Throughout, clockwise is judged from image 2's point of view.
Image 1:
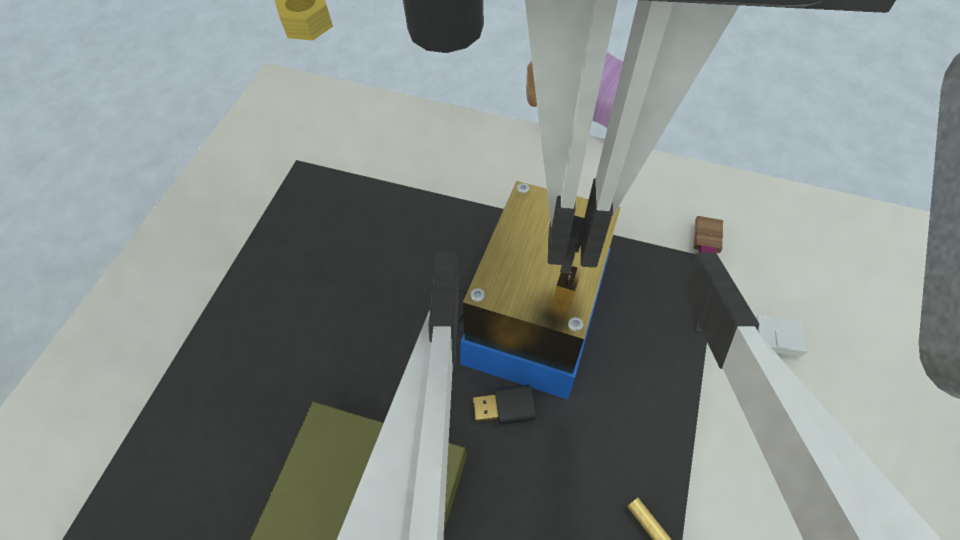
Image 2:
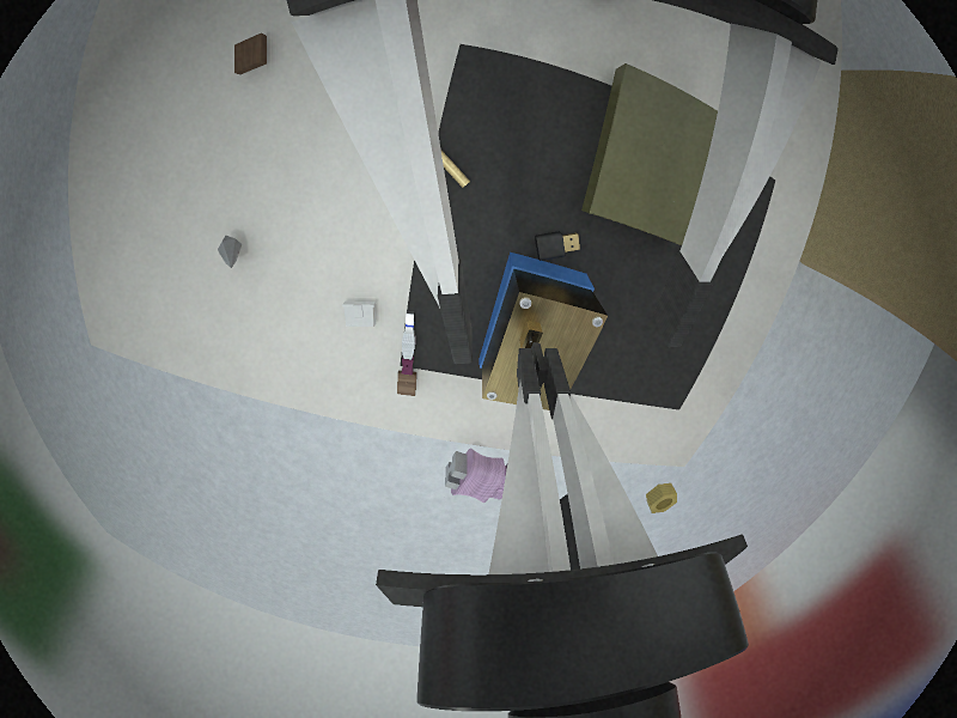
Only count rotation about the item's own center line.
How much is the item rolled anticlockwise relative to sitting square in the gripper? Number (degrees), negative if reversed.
-13
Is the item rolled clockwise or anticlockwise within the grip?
Clockwise
